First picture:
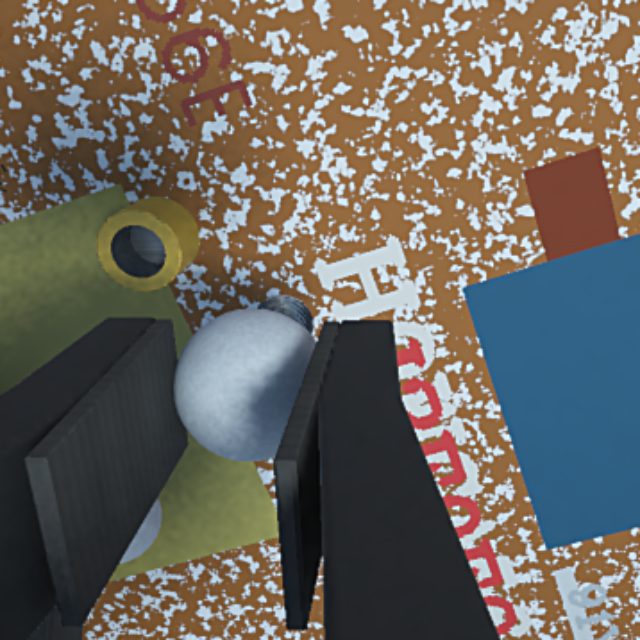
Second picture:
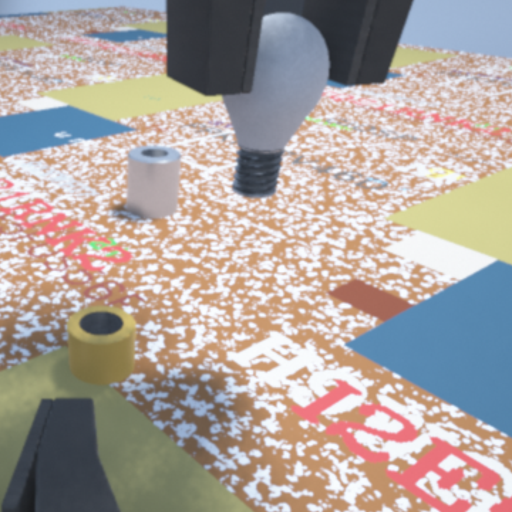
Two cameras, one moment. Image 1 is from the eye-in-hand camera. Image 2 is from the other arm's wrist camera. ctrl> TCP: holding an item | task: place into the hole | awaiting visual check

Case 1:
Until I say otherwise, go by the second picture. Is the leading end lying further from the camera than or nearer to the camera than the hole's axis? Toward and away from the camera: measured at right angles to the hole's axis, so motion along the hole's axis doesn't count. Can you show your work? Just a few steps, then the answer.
The second picture: leading end at (253, 191), hole at (101, 323)
The first picture: leading end at (284, 322), hole at (138, 252)
Let g be the gap along the axis, d the offset away from the second picture's camera, and s the offset to the right in the second picture
s ≈ 39.3 mm
In the second picture it looks 34.2 mm out along the axis: 0.84 g + 0.54 d - 0.08 s = 34.2
In the first picture it looks -12.3 mm out along the axis: 0.46 g - 0.77 d - 0.45 s = -12.3
Solving: g = 35.4 mm, d = 14.1 mm
Answer: Further
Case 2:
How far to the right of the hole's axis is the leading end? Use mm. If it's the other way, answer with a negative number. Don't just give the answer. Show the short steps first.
Leading end at (253, 191), hole at (101, 323)
Gap along the axis ≈ 35.5 mm
Pushed straight in, it lands at (233, 306)
Its miss has a component of 130.6 px to the right
Scale that way ≈ 3.33 px/mm
Offset = 130.6 / 3.33 = 39.2 mm
Answer: 39.2
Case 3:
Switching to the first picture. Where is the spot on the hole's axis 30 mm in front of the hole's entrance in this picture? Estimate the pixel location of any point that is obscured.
(81, 294)
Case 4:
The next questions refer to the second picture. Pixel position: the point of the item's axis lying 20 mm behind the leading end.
(267, 107)
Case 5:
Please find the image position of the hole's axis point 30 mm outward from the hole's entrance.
(99, 225)
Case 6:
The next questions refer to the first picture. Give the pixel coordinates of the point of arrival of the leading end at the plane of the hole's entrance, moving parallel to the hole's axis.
(311, 267)
